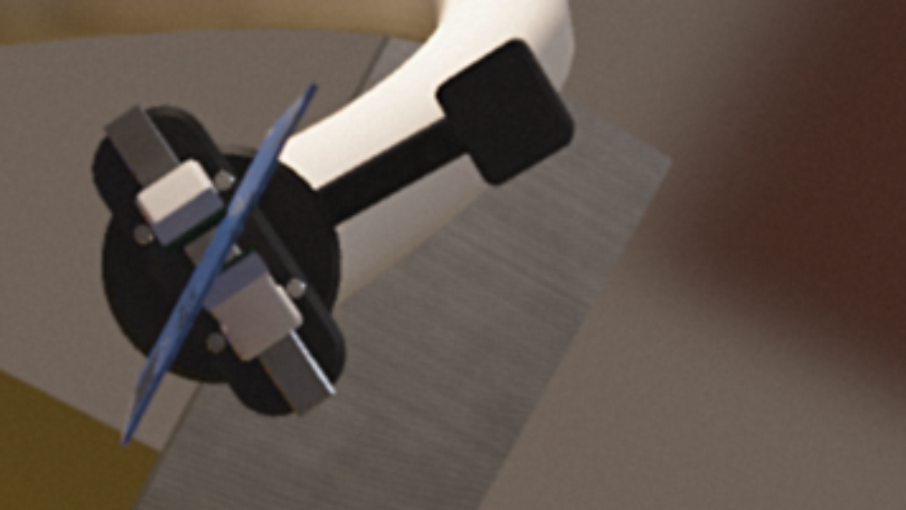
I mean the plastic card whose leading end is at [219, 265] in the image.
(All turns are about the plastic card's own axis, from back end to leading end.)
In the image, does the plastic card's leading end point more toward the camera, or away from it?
Toward
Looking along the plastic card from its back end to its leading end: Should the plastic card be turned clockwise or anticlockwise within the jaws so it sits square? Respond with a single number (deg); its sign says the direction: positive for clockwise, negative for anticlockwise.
-28
